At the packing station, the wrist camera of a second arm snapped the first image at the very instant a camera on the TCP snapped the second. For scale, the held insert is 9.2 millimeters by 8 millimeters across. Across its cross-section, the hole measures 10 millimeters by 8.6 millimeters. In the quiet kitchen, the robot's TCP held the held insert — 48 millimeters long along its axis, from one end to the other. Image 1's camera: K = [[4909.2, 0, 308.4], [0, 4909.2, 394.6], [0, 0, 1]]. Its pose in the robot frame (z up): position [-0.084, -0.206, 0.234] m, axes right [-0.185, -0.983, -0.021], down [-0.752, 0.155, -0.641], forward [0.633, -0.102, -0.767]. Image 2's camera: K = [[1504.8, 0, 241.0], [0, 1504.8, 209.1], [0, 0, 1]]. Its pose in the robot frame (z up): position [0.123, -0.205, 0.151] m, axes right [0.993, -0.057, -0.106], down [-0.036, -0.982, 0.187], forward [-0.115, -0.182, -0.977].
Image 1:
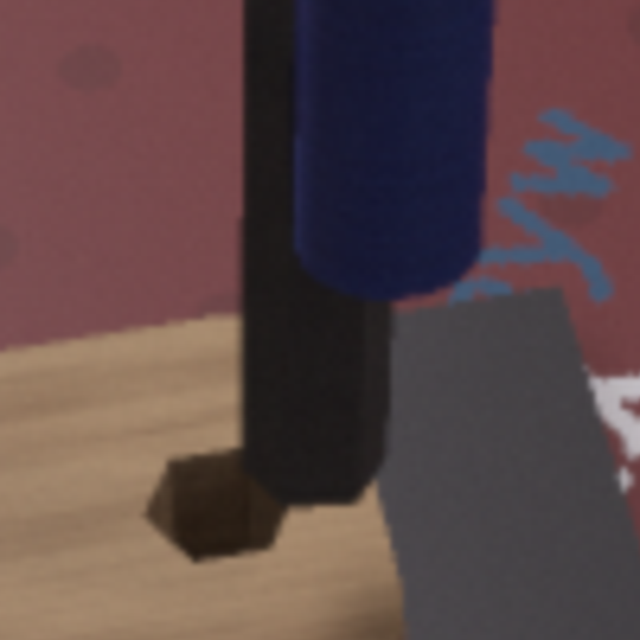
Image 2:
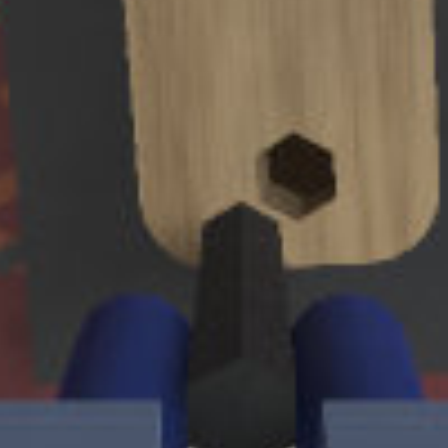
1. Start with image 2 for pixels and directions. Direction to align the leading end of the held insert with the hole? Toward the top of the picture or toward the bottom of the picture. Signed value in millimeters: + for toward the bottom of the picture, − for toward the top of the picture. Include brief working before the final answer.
Leading end at [241, 243], hole at [295, 177]
Gap along the axis ≈ 9.4 mm
Pushed straight in, it lands at [250, 226]
Its miss has a component of 49.8 px toward the bottom of the picture
Scale that way ≈ 8.93 px/mm
Offset = 49.8 / 8.93 = 5.6 mm
Final answer: -5.6
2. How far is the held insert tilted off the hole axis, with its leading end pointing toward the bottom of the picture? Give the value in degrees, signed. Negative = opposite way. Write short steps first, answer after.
Leading end at [241, 243]
30 mm back along its center line: [241, 336]
If it were straight, that would be at [203, 317]
The difference has a component of 18.0 px toward the bottom of the picture
At about 11.38 px/mm, that's 18.0 / 11.38 = 1.6 mm
Its tail end leans asin(1.6 / 30) = 3° that way, so its leading end points toward the top of the picture
Final answer: -3
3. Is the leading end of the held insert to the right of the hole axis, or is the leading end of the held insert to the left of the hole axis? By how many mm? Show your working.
Leading end at [241, 243], hole at [295, 177]
Gap along the axis ≈ 9.4 mm
Pushed straight in, it lands at [250, 226]
Its miss has a component of 44.9 px to the left
Scale that way ≈ 9.06 px/mm
Offset = 44.9 / 9.06 = 5.0 mm
Final answer: left, 5.0 mm
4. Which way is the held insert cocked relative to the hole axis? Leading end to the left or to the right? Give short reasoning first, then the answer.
Leading end at [241, 243]
30 mm back along its center line: [241, 336]
If it were straight, that would be at [203, 317]
The difference has a component of 37.2 px to the right
At about 11.68 px/mm, that's 37.2 / 11.68 = 3.2 mm
Its tail end leans asin(3.2 / 30) = 6° that way, so its leading end points to the left
Final answer: left
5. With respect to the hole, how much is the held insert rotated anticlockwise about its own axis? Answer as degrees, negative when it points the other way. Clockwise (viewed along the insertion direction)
-4
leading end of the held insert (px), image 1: [313, 460]
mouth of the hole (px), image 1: [219, 504]
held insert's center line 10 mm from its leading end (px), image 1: [316, 342]
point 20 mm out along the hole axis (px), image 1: [208, 298]
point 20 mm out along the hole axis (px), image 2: [280, 211]
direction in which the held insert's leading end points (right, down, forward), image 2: [0.00, -0.24, 0.97]
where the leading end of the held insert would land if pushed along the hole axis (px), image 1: [316, 554]
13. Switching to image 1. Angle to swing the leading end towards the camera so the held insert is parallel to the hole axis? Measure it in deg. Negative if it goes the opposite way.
-6
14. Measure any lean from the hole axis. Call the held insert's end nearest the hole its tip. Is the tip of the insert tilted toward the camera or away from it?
toward
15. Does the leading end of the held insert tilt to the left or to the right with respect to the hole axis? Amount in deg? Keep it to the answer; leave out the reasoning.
left, 2°
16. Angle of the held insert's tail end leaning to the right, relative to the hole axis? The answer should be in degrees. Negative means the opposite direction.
2
